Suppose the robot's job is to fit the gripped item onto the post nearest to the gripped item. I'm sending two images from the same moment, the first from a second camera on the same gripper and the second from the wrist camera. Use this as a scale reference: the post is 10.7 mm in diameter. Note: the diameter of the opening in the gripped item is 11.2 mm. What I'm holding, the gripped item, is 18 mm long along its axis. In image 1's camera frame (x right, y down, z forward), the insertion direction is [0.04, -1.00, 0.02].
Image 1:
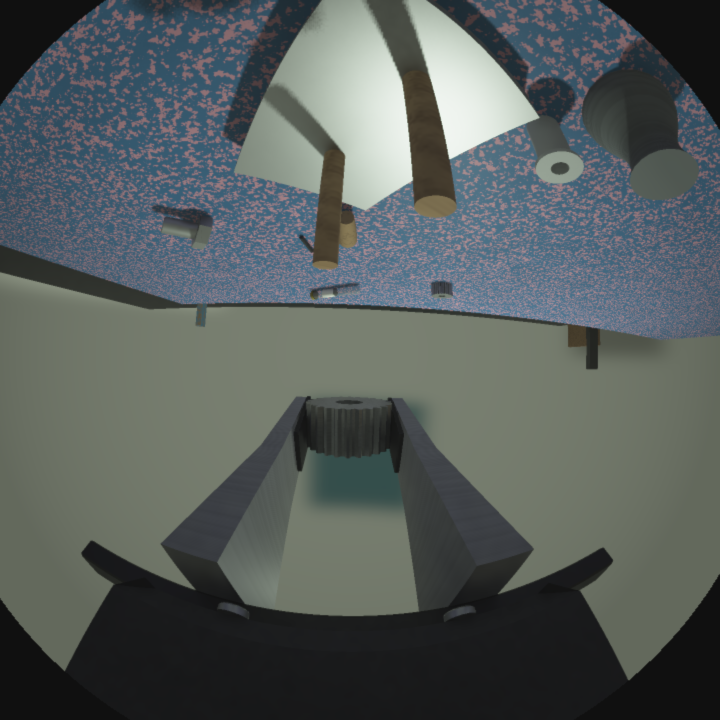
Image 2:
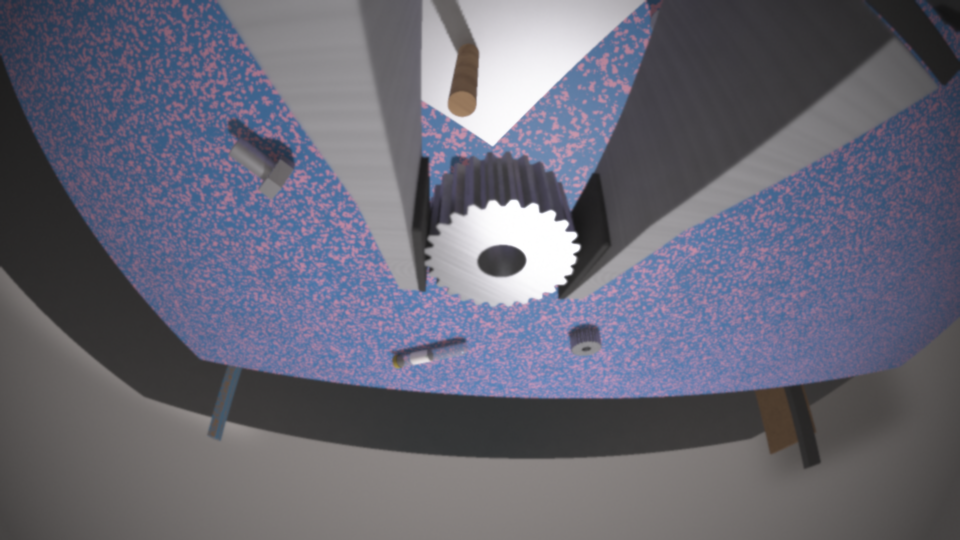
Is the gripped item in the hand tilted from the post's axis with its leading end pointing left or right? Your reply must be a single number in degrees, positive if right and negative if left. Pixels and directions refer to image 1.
-1
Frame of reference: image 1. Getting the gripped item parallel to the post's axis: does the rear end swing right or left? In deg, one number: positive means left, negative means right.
1
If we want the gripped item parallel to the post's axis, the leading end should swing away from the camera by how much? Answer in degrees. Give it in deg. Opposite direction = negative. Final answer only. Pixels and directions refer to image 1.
-1
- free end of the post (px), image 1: (325, 265)
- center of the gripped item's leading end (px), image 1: (349, 402)
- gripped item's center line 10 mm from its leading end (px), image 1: (348, 426)
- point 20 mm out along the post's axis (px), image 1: (322, 312)
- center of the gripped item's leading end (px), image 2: (498, 209)
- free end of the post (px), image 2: (462, 104)
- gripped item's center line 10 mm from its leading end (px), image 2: (500, 237)
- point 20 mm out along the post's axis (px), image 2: (458, 131)
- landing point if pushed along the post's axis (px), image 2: (495, 110)
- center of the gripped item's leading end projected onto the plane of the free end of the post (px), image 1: (354, 267)
